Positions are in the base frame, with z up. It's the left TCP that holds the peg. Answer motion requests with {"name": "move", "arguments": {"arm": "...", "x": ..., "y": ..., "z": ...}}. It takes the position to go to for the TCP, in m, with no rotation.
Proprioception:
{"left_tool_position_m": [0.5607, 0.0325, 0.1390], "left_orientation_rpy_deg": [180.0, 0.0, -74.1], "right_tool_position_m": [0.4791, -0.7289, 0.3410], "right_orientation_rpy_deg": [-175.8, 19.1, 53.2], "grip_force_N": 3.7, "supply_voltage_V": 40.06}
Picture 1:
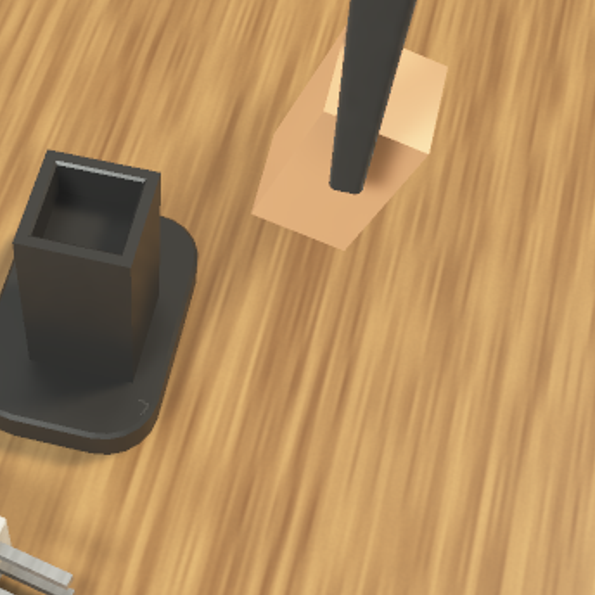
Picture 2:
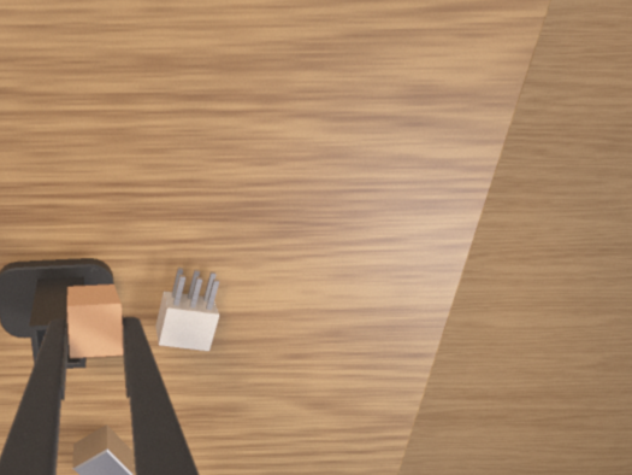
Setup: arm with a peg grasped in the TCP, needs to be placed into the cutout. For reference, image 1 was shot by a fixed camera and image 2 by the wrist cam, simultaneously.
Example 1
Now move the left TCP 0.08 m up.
{"name": "move", "arguments": {"arm": "left", "x": 0.5607, "y": 0.0325, "z": 0.2190}}
